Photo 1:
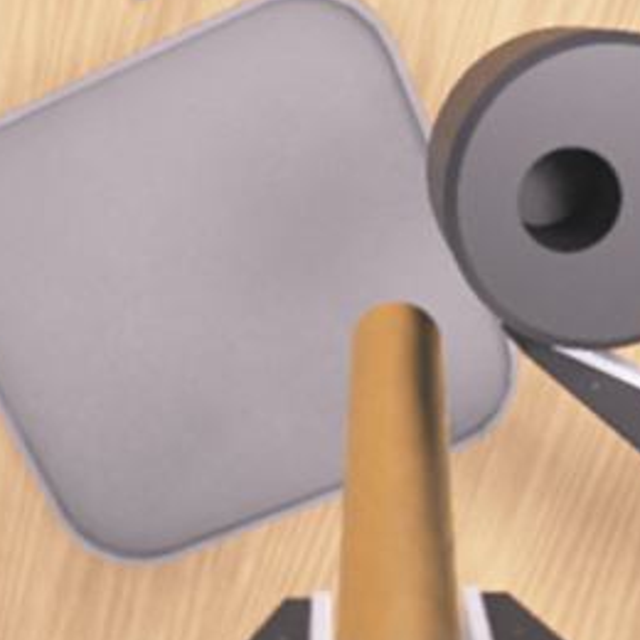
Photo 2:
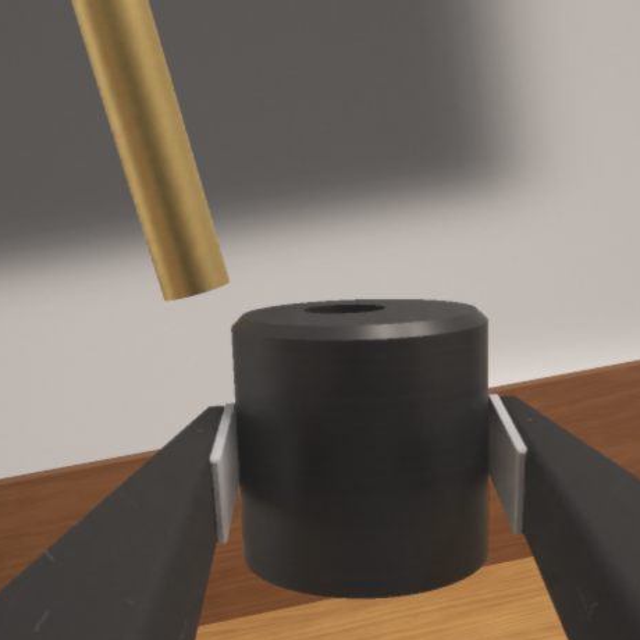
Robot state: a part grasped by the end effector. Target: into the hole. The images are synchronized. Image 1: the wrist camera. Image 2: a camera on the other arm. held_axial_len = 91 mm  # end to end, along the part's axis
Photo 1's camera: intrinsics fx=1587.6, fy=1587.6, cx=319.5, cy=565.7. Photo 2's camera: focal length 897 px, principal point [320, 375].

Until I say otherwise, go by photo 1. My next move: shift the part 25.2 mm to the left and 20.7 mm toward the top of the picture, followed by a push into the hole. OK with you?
No. That move goes the wrong way. Tilt the part's rear end 13.2 degrees toward the top of the picture, pivoting on its tip. Shift the part 25.2 mm to the right and 20.7 mm toward the top of the picture. Then guide it straight in.
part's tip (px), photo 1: [396, 344]
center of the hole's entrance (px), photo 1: [569, 200]
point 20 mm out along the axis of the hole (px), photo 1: [591, 217]
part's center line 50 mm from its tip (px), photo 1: [397, 516]
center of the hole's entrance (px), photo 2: [344, 308]
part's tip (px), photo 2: [197, 290]
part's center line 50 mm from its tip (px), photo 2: [120, 36]
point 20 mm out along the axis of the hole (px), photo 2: [341, 199]
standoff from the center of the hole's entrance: 3.2 mm
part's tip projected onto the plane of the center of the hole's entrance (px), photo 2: [198, 306]
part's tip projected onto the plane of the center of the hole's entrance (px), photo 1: [395, 340]
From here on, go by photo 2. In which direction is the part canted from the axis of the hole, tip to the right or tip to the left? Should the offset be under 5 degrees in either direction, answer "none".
right
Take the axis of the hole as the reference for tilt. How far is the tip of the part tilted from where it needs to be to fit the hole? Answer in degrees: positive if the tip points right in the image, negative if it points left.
+13.0°
